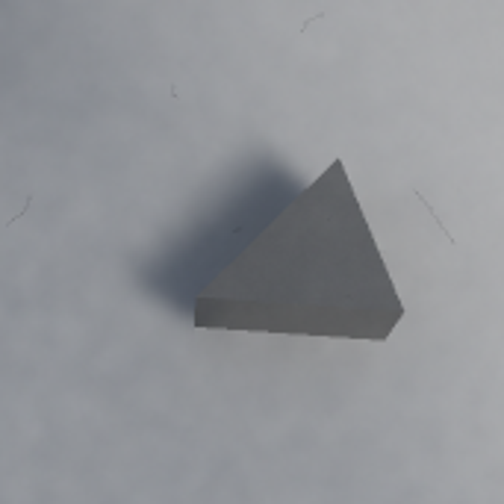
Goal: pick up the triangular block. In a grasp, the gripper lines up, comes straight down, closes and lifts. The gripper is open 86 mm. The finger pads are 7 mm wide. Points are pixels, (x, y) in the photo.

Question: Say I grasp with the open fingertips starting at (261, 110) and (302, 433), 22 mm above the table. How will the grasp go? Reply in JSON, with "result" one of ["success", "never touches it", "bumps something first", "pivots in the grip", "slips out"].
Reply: {"result": "success"}
